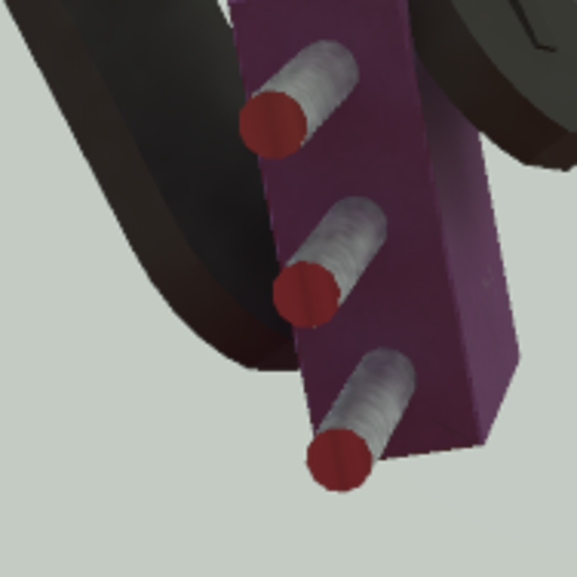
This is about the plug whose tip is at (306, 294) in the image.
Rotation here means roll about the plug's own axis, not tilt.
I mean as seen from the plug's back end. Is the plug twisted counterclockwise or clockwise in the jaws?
Counterclockwise
